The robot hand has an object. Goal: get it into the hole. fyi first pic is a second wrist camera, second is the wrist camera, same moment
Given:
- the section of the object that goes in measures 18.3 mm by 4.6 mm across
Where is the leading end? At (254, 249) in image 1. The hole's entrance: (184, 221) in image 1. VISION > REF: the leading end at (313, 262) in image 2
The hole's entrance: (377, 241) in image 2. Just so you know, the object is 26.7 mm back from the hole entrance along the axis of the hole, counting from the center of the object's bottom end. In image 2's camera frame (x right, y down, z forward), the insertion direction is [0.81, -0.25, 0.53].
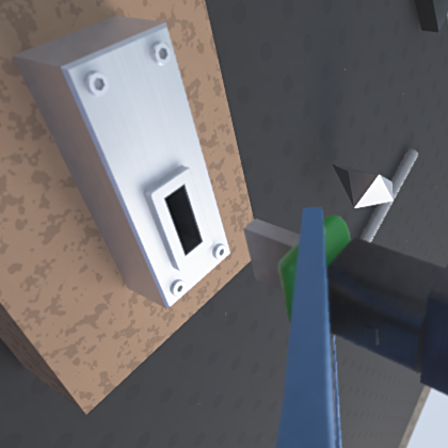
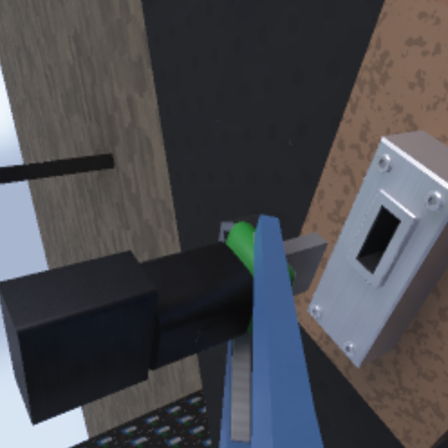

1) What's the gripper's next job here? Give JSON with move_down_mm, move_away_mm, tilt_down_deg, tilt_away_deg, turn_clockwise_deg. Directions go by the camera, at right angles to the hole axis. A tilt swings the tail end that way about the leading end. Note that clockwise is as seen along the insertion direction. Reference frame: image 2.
{"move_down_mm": 0.0, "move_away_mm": 0.0, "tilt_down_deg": 0, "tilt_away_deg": 0, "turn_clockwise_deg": 0}
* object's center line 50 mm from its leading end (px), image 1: (427, 319)
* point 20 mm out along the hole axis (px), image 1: (235, 242)
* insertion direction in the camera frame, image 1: [-0.83, -0.32, 0.46]
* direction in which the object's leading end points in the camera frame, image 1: [-0.83, -0.32, 0.46]
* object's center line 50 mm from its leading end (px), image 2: (147, 316)
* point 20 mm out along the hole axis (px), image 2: (330, 256)
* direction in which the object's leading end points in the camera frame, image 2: [0.81, -0.25, 0.53]
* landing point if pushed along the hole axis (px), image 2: (377, 241)
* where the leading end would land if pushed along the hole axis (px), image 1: (184, 221)
